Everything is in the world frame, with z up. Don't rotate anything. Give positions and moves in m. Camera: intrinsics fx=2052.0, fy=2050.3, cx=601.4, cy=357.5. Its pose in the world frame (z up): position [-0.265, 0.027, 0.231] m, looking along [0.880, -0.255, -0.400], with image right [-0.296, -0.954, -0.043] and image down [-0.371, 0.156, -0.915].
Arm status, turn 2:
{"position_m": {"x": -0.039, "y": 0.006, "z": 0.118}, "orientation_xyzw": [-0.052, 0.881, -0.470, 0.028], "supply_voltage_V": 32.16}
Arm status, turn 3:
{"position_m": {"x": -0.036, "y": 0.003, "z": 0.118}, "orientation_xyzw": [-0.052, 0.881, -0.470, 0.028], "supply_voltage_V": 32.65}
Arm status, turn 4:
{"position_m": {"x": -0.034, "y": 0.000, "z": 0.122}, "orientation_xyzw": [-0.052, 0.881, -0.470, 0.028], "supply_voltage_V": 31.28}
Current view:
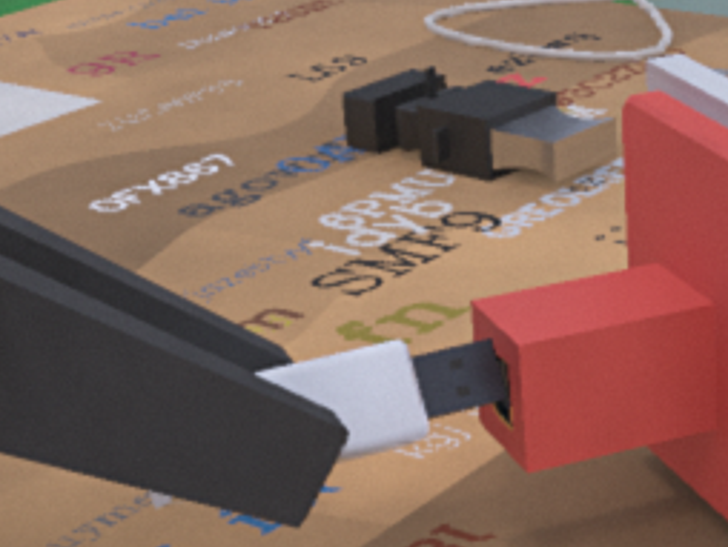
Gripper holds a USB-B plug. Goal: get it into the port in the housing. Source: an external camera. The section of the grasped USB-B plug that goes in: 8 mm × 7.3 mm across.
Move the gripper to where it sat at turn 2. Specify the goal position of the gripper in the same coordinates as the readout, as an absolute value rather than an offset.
{"x": -0.039, "y": 0.006, "z": 0.118}

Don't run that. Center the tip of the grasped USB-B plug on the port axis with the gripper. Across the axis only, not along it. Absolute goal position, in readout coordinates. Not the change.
{"x": -0.034, "y": 0.000, "z": 0.120}

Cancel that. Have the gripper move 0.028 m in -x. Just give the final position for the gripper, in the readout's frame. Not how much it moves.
{"x": -0.062, "y": 0.000, "z": 0.122}
